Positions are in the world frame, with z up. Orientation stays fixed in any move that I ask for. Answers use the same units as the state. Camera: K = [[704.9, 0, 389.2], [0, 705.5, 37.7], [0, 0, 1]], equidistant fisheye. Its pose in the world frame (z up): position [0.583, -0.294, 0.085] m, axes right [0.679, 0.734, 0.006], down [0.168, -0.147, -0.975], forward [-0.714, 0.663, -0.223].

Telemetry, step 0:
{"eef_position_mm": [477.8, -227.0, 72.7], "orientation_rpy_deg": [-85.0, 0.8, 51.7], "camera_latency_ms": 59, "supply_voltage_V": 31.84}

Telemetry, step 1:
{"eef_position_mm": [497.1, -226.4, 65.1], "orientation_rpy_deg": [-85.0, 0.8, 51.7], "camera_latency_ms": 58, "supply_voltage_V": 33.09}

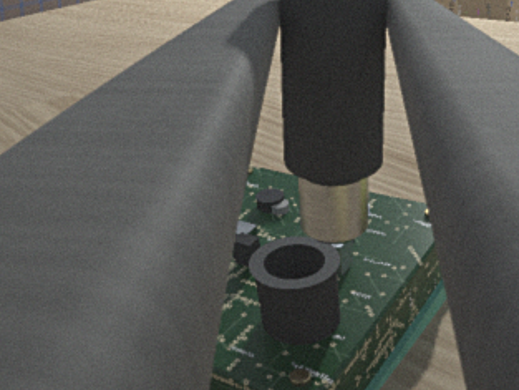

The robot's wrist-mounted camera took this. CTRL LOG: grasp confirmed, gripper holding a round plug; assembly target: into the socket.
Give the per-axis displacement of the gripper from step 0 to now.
[19.3, 0.6, -7.6]
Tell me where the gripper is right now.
[497.1, -226.4, 65.1]
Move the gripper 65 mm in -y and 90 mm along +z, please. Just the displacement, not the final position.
[0.0, -65.0, 90.0]
